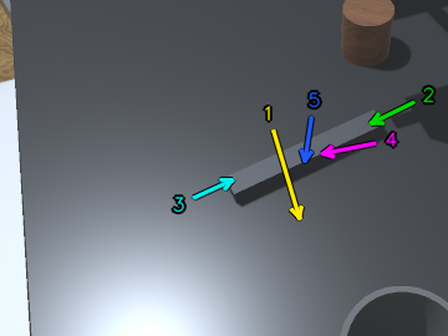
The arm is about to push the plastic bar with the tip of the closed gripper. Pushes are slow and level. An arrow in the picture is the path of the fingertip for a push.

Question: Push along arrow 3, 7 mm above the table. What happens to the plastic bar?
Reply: It slides along with almost no turn.
